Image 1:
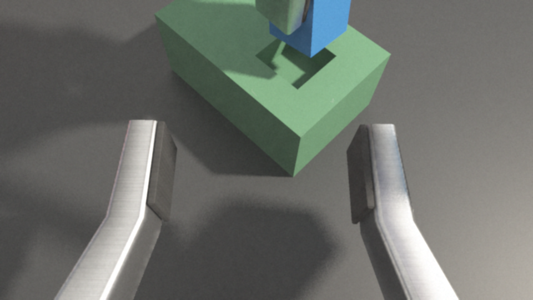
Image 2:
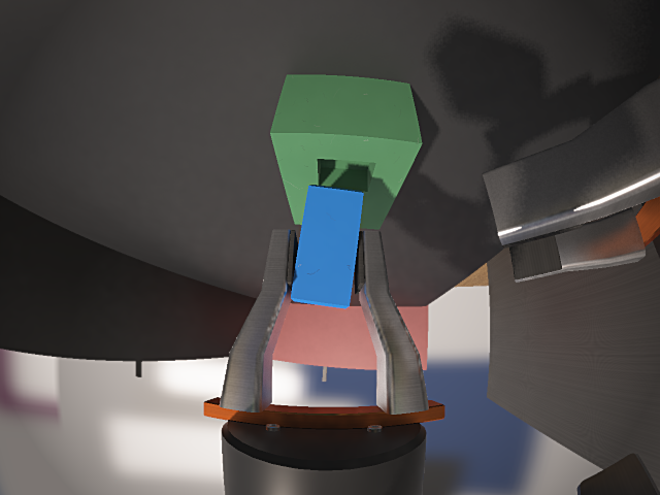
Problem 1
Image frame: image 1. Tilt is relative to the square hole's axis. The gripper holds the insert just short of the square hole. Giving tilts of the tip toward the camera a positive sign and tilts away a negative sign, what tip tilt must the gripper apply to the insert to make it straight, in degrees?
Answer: -9.0°
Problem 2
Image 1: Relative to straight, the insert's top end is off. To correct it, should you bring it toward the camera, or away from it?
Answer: toward
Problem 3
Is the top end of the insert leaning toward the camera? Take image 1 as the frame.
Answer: No
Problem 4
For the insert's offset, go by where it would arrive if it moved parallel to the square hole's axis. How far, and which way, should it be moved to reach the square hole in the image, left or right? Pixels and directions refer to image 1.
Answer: 3.7 mm left
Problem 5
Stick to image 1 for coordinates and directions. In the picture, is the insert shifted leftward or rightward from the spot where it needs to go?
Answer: It's shifted rightward.
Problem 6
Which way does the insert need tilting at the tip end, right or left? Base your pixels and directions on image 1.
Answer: Left
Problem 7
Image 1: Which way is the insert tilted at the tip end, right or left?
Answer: Right
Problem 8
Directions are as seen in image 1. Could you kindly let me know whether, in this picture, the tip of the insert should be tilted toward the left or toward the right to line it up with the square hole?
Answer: The tip should be tilted toward the left.
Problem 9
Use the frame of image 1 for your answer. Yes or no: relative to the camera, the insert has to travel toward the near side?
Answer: Yes
